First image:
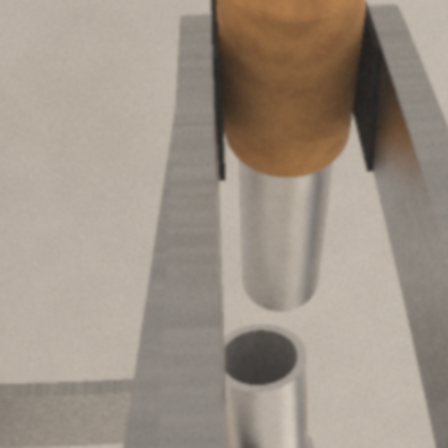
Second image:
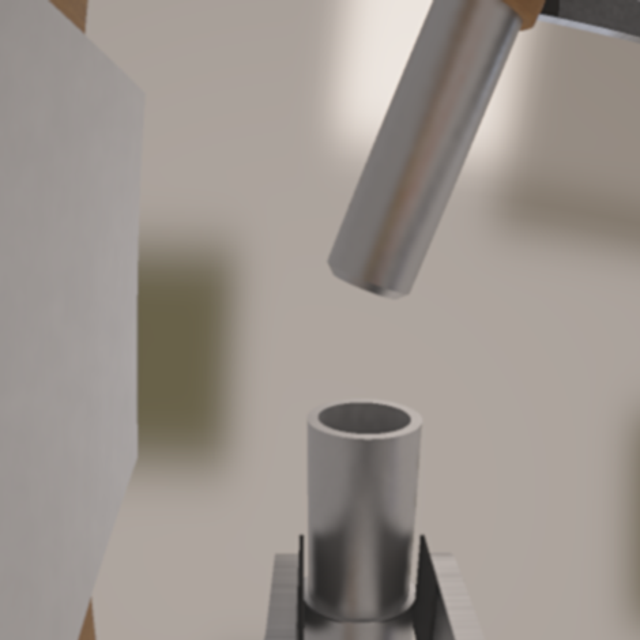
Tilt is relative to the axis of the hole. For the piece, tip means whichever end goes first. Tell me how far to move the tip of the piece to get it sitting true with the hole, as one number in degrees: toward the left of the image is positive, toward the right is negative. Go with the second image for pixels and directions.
-20.5°
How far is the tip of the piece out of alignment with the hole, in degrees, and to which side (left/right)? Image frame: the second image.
20.5 degrees, left
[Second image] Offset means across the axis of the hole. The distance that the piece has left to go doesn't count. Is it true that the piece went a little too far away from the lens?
Yes
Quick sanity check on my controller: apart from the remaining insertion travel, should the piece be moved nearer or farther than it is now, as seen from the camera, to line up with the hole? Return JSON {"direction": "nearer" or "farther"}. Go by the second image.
{"direction": "nearer"}
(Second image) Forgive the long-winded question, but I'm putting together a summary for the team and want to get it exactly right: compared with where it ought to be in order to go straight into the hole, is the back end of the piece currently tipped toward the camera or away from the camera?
Away
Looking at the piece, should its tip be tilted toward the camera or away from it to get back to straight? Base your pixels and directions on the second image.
away
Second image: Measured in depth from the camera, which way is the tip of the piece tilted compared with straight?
Toward the camera
